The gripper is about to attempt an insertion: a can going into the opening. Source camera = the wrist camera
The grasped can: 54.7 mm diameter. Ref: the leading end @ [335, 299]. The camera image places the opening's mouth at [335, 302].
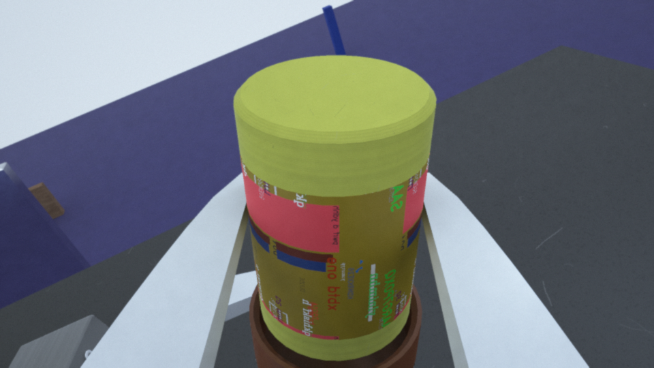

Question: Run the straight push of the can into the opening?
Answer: Yes. It's lined up and straight, so slide it straight in.
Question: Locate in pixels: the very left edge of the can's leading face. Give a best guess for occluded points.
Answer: [267, 299]
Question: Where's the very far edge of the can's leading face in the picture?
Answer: [335, 253]
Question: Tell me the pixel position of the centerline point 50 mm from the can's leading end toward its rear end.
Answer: [334, 189]
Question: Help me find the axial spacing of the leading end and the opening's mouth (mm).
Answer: 1.6 mm
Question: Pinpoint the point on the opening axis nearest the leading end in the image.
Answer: [335, 299]
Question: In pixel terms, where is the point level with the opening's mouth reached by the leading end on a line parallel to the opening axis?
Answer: [335, 302]
